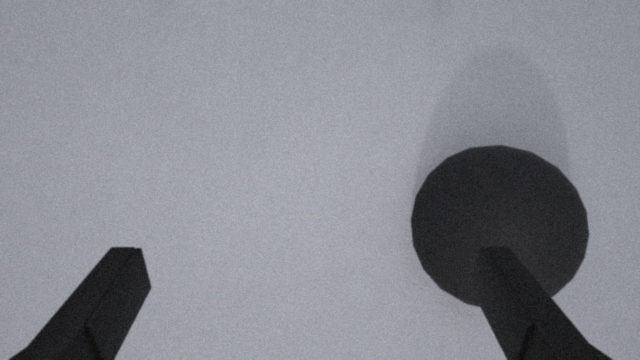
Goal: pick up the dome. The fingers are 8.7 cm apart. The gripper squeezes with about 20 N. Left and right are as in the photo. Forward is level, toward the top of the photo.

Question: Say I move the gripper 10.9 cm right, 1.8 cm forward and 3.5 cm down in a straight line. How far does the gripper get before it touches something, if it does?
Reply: About 9.6 cm
